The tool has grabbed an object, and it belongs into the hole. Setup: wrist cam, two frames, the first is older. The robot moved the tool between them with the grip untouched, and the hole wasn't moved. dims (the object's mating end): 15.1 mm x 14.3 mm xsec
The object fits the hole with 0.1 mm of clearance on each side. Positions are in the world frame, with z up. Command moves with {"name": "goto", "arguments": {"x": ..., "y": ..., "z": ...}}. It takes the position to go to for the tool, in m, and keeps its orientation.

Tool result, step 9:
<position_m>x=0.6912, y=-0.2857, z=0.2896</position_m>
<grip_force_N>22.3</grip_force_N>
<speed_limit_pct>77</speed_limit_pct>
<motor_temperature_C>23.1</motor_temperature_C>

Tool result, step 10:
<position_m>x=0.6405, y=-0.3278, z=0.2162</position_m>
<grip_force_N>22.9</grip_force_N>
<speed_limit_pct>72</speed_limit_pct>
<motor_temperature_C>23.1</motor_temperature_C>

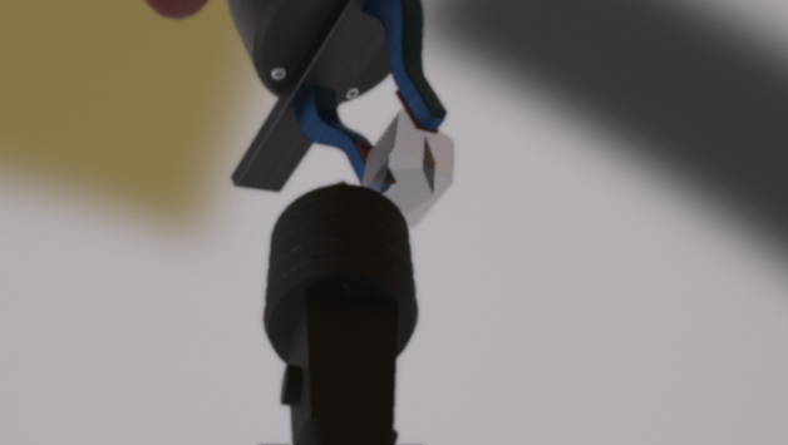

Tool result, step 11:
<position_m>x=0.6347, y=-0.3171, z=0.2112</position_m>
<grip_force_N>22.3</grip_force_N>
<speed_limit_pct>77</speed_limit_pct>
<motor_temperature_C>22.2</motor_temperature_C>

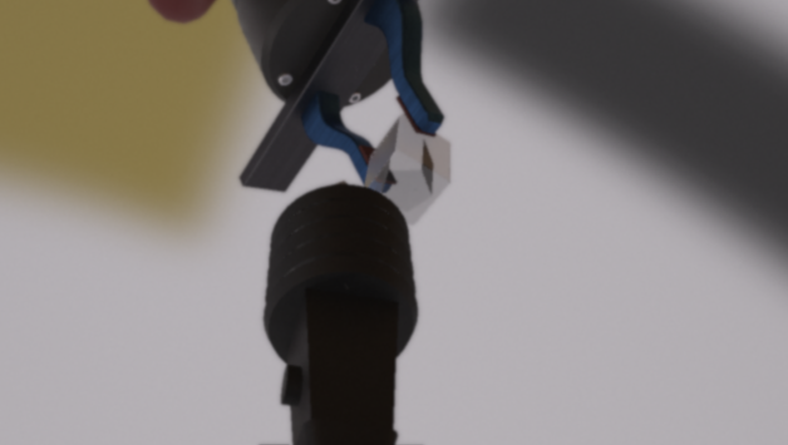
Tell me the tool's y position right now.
-0.3171 m
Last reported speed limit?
77%
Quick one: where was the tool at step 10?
x=0.6405, y=-0.3278, z=0.2162
